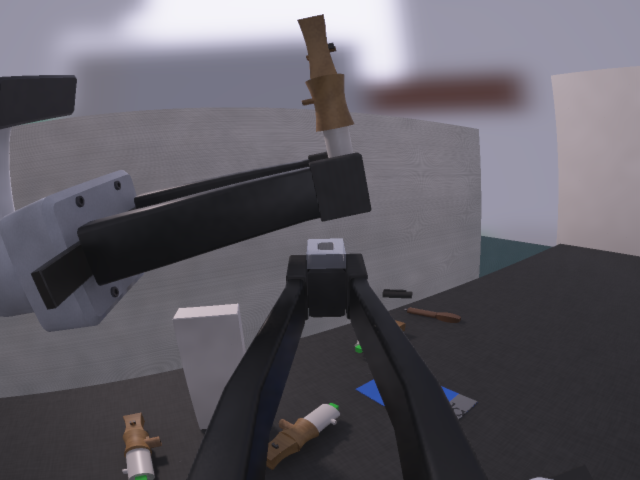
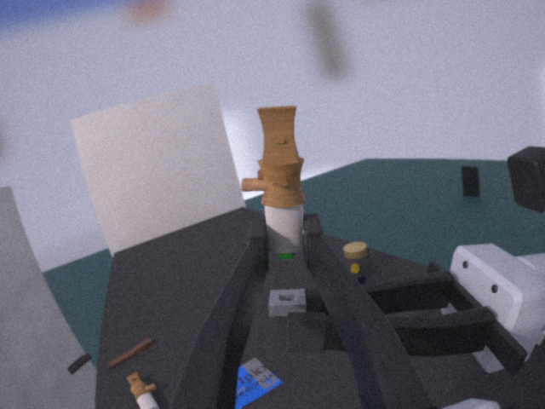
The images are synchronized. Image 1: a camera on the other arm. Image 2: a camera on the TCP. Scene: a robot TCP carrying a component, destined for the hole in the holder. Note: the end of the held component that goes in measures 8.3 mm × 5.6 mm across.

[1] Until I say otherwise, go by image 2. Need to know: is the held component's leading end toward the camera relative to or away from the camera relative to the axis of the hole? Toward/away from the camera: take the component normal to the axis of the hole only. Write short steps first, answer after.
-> Image 2: tip at (286, 256), hole at (287, 297)
Image 1: tip at (350, 203), hole at (325, 246)
Let g be the gap along the axis, d the offset away from image 2's camera, and s the offset to the right in image 2
s ≈ 0.8 mm
In image 2 it looks 21.6 mm out along the axis: 0.86 g + 0.52 d = 21.6
In image 1 it looks 10.6 mm across the axis (right is positive): 1.0 d + 0.04 s = 10.6
Solving: g = 18.7 mm, d = 10.6 mm
So: Away
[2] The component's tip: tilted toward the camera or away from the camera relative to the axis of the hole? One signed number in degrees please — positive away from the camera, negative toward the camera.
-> 11
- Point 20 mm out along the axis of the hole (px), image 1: (324, 201)
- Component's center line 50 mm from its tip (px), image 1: (326, 84)
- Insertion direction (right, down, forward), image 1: [0.02, 0.94, 0.34]
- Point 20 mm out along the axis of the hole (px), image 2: (285, 262)
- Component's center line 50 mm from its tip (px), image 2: (281, 165)
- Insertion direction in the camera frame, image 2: [0.07, 0.97, 0.22]
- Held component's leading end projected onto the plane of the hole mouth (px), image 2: (288, 287)
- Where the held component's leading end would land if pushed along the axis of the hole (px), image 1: (350, 245)
